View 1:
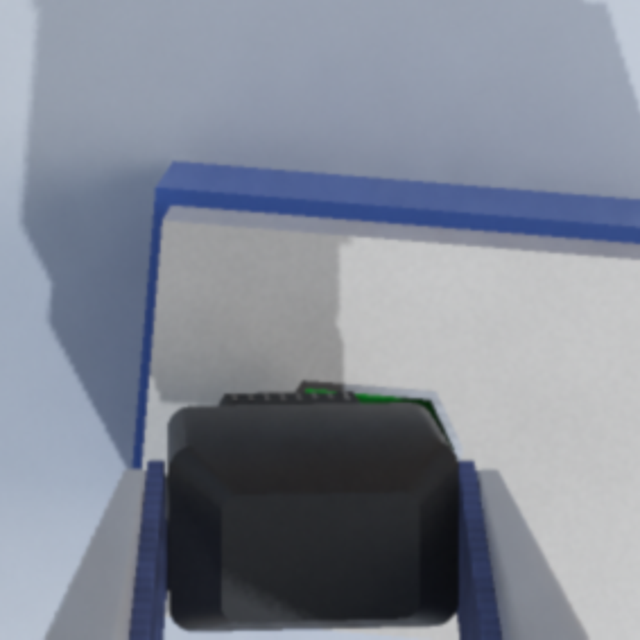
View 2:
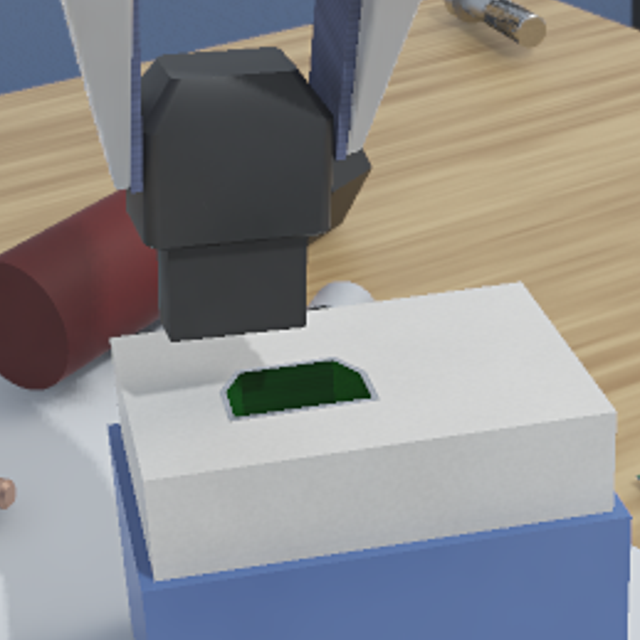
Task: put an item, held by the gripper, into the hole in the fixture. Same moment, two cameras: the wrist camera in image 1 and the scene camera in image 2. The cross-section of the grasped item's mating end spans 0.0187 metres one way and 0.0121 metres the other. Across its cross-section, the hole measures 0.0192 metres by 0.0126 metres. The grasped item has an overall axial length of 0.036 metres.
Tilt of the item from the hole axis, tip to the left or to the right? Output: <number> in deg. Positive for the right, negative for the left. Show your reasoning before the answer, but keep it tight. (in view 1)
Tip at (288, 451)
30 mm back along its center line: (314, 536)
If it were straight, that would be at (290, 534)
The difference has a component of 24.0 px to the right
At about 11.66 px/mm, that's 24.0 / 11.66 = 2.1 mm
Its back end leans asin(2.1 / 30) = 4° that way, so its tip points to the left
So: -4
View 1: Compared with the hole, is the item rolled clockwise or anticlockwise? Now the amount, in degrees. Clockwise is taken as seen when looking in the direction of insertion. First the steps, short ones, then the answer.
Across its tip, its midline runs from (196, 453) to (380, 450)
Matched to the hole, that would run from (197, 445) to (380, 457)
So it's rolled about 5° anticlockwise
So: 5° anticlockwise
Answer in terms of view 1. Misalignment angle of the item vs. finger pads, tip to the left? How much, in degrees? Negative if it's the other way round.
4
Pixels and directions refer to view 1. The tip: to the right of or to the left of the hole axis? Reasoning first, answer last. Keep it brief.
Tip at (288, 451), hole at (364, 452)
Gap along the axis ≈ 11.2 mm
Pushed straight in, it lands at (288, 427)
Its miss has a component of 75.6 px to the left
Scale that way ≈ 9.31 px/mm
Offset = 75.6 / 9.31 = 8.1 mm
So: left
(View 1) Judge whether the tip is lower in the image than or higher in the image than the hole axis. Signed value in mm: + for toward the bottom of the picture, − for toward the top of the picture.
-2.7
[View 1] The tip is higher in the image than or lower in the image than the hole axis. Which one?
higher
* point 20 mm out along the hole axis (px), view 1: (373, 501)
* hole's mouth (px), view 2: (294, 386)
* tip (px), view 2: (227, 316)
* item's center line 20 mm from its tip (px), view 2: (227, 180)
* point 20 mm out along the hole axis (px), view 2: (286, 256)
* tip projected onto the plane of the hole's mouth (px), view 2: (233, 388)
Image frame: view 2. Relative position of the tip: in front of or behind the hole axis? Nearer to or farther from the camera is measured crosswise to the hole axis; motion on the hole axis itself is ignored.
behind
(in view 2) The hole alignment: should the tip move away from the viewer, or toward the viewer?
toward
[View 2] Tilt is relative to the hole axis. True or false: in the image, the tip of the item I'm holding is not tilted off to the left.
False
